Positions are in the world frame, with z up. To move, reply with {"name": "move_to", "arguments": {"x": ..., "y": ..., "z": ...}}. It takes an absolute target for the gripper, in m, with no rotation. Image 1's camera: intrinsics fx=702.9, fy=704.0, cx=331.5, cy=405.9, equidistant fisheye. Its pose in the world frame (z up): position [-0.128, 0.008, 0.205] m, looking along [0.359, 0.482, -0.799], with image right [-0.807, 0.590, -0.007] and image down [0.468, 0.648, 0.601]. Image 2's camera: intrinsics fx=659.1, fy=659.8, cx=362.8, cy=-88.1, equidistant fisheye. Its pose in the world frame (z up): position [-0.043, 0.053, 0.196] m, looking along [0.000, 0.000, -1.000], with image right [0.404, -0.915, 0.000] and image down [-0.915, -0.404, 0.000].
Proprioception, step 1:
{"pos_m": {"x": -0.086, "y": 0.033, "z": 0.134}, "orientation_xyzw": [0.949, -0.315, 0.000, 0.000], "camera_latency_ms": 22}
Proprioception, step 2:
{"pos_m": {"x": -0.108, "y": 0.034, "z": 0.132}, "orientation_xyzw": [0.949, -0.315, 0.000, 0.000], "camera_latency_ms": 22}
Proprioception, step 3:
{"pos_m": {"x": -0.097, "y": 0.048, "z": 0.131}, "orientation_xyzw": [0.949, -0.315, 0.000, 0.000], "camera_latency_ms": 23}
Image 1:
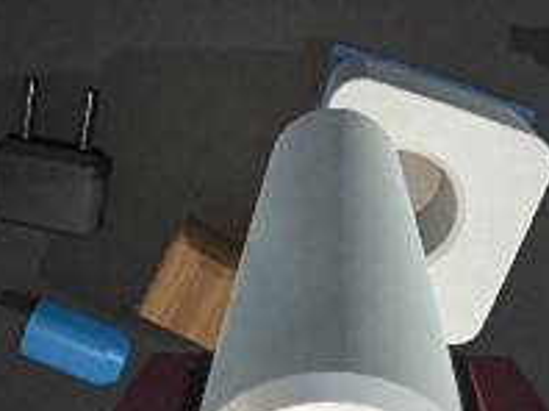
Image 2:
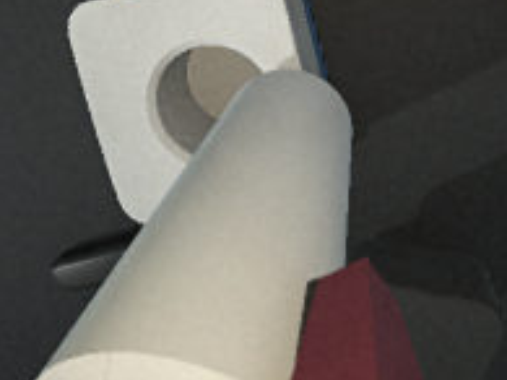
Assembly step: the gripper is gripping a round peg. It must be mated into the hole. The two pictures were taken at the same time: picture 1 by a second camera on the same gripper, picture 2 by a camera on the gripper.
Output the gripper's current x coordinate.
-0.097
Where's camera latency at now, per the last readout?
23 ms
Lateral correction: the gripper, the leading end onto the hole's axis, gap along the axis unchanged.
{"name": "move_to", "arguments": {"x": -0.102, "y": 0.067, "z": 0.131}}
